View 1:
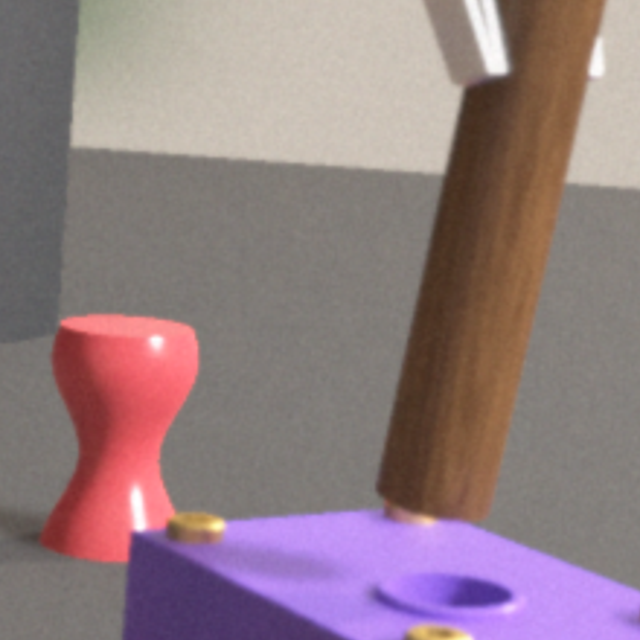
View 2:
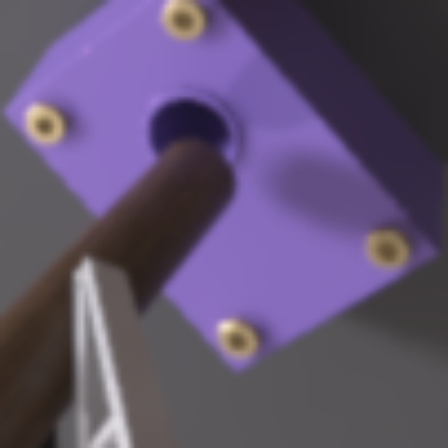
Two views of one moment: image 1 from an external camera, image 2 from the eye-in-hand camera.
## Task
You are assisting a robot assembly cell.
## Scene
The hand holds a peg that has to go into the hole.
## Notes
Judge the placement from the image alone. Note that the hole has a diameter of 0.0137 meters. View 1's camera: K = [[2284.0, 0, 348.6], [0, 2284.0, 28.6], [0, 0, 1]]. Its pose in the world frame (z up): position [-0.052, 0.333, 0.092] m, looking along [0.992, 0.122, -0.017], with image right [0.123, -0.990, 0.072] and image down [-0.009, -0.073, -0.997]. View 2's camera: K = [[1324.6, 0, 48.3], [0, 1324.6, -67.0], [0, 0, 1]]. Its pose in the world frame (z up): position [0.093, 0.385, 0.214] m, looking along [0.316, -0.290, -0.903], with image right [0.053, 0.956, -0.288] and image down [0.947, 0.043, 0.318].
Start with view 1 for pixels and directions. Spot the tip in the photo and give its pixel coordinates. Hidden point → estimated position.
(432, 499)
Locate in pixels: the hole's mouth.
(449, 590)
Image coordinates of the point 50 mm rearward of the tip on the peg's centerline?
(533, 49)
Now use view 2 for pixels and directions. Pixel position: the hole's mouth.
(190, 137)
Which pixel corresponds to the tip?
(196, 179)
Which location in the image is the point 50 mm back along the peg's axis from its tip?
(55, 337)
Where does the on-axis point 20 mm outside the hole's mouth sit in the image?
(163, 200)
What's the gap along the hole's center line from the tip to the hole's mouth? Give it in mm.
9 mm
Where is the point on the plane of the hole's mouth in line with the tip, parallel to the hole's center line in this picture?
(207, 151)
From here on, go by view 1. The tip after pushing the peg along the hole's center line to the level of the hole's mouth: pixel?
(426, 582)
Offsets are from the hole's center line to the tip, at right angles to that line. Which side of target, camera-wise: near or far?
Far.
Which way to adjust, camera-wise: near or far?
Near.
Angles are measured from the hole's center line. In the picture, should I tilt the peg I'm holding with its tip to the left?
No
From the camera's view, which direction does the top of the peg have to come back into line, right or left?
Left
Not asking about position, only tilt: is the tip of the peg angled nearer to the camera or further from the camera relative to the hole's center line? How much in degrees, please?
Further, 6.3°
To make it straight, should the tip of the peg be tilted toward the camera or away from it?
The tip should be tilted 6.3° toward the camera.
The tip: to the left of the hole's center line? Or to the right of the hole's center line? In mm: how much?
Left, 3 mm
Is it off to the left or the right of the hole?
left
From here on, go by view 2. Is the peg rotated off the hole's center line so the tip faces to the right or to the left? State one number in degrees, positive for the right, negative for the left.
10.1
